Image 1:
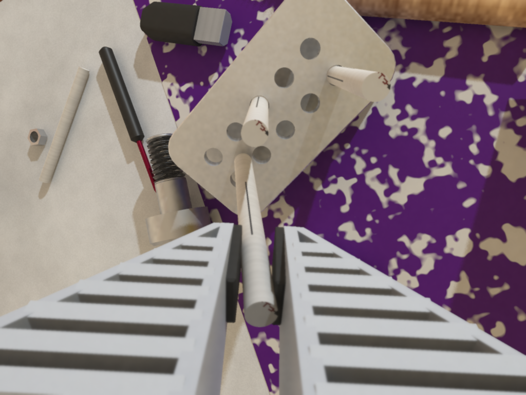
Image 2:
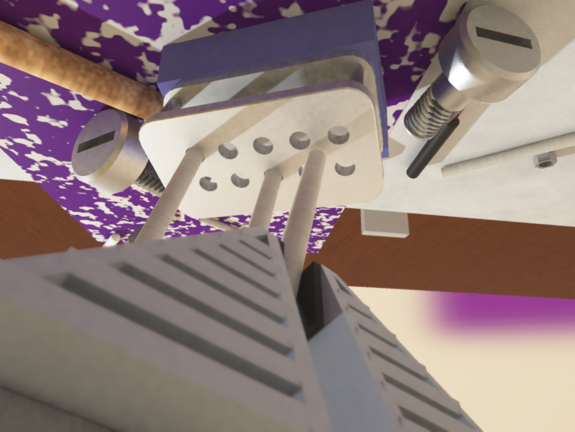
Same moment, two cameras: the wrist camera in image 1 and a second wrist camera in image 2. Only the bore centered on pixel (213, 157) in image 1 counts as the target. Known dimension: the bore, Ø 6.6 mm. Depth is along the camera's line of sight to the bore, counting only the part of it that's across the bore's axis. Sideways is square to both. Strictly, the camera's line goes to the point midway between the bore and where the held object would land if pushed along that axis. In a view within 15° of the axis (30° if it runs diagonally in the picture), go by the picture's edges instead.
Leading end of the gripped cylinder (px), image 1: x=243, y=161
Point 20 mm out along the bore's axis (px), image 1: x=204, y=173
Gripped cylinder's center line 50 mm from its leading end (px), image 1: x=252, y=243
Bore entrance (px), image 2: x=345, y=167
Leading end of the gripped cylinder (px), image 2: x=316, y=158
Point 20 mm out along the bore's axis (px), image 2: x=341, y=209
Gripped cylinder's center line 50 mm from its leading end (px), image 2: x=288, y=263
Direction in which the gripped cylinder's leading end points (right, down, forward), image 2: [0.17, -0.55, 0.82]
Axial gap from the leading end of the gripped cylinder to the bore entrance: 5.1 mm
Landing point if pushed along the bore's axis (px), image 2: x=318, y=149
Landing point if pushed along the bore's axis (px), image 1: x=243, y=157
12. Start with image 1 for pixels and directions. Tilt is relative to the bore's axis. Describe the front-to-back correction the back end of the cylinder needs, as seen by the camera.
Leaning toward the camera
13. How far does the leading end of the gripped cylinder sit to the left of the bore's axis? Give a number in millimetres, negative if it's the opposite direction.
-10.1
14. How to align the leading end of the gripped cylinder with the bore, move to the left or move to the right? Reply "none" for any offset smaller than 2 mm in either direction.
Left
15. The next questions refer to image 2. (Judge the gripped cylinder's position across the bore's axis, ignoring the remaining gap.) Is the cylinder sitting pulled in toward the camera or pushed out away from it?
Pulled in toward the camera, 5.7 mm.
